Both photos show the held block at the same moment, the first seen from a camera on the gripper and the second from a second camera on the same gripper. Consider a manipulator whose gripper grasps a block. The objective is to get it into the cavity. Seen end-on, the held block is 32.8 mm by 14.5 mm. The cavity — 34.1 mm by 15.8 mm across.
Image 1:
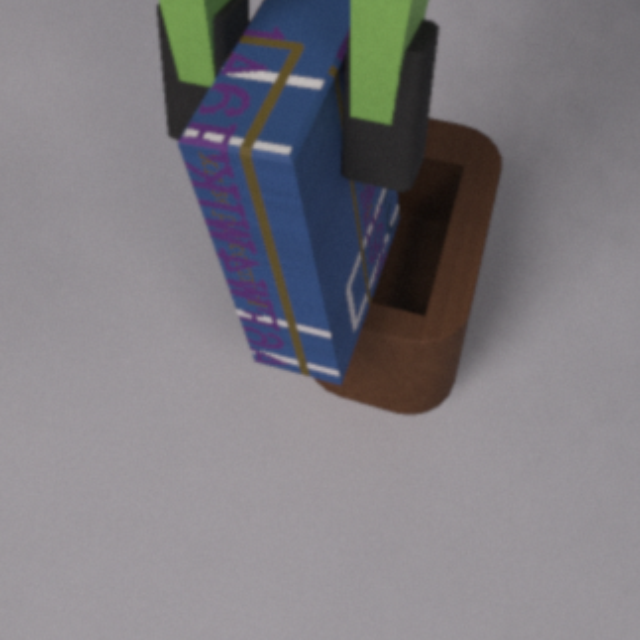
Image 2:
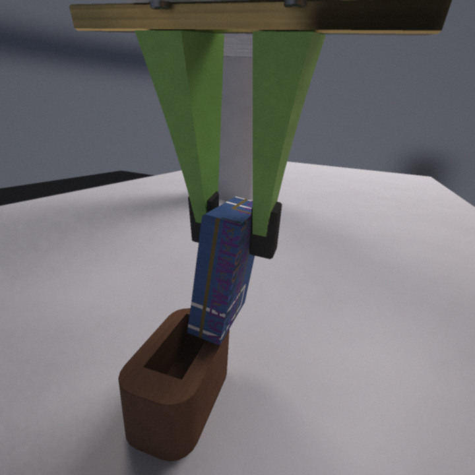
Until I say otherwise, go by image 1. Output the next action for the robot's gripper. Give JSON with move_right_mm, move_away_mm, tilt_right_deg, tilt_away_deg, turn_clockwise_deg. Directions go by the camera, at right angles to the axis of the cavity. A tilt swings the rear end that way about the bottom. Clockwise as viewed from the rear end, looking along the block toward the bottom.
{"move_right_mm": 11.9, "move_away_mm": 15.4, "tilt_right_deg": 6, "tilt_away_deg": -1, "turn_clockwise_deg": -2}
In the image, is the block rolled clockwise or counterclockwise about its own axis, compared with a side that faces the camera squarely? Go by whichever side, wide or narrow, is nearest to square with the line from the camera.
Clockwise
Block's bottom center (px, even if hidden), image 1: (331, 289)
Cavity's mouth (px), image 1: (403, 225)
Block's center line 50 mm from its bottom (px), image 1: (286, 68)
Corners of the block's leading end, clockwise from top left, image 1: (324, 210), (394, 223), (339, 382), (261, 361)
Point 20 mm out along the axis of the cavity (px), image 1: (410, 152)
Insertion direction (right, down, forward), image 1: [0.03, 0.68, 0.74]
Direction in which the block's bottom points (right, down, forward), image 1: [0.13, 0.69, 0.71]
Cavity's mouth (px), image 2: (184, 341)
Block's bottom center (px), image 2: (218, 317)
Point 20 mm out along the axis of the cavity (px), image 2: (183, 300)
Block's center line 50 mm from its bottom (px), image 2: (236, 214)
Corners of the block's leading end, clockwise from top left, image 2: (218, 295), (242, 303), (218, 345), (189, 333)
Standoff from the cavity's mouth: 2 mm
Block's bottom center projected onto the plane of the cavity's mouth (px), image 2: (218, 320)
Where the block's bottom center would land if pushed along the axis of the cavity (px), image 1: (331, 295)
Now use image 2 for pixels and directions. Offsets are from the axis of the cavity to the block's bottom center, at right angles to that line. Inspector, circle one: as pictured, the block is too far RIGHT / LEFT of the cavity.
Right
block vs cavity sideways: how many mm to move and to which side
15 mm, left
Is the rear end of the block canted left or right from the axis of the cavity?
Right
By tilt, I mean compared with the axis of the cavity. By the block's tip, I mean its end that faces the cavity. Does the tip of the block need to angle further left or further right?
Further right
